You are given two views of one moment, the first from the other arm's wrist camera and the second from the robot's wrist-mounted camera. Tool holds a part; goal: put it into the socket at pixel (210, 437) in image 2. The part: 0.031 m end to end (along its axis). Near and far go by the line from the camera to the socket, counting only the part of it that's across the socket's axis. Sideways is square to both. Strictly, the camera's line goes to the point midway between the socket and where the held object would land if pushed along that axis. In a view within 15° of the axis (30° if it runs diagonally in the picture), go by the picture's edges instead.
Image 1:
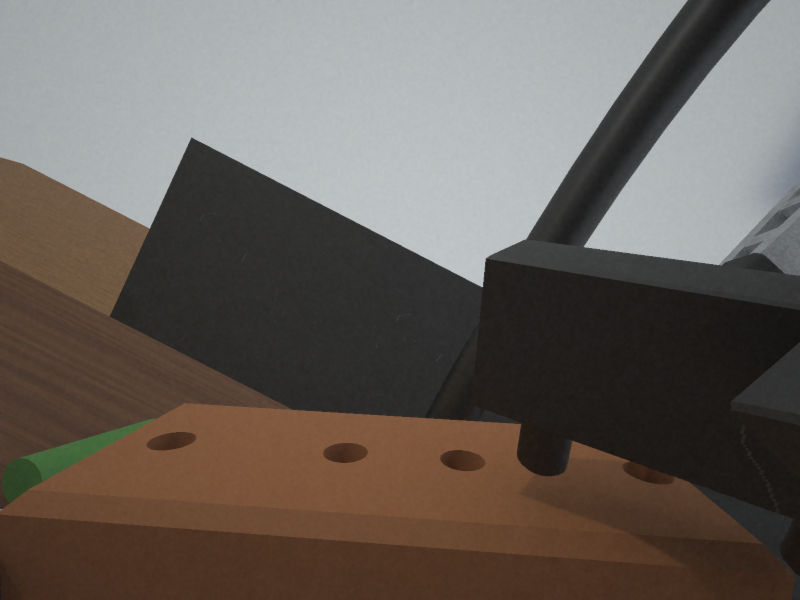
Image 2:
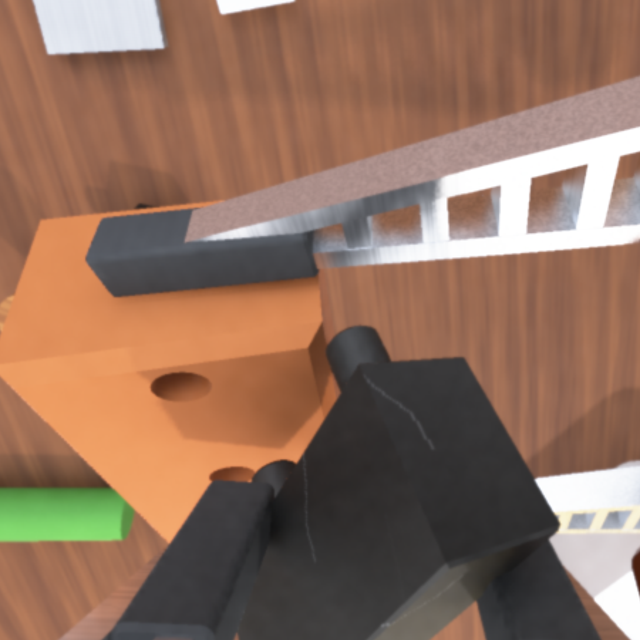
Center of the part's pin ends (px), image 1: (660, 508)
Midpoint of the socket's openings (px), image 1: (554, 466)
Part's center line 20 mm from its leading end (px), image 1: (702, 374)
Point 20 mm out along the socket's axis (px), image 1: (563, 351)
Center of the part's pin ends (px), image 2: (308, 411)
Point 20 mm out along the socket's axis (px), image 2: (201, 579)
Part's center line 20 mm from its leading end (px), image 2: (356, 549)
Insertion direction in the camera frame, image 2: [-0.17, -0.73, 0.66]
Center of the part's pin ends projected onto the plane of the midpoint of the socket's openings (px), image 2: (307, 394)
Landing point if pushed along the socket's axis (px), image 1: (658, 528)

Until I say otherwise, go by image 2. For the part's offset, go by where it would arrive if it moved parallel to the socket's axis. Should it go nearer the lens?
No

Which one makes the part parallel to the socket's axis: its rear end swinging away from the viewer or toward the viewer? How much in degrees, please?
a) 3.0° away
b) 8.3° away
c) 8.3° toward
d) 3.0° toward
a

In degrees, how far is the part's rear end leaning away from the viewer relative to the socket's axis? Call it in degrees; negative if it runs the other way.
-3.0

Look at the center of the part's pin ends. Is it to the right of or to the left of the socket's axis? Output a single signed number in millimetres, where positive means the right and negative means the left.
14

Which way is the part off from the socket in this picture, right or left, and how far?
Right, 14 mm

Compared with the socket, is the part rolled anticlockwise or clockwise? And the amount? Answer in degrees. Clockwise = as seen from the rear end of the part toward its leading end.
28.5° clockwise

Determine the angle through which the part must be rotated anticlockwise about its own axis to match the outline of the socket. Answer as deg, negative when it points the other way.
28.5

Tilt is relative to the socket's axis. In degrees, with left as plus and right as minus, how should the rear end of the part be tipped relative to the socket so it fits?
+14.0°

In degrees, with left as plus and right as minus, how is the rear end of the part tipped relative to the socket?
-14.0°

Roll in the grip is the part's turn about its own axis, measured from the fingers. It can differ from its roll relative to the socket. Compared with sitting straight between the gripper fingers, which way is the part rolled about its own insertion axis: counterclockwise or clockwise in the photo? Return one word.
clockwise

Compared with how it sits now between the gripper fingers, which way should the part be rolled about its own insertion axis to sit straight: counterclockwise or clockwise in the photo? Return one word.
counterclockwise
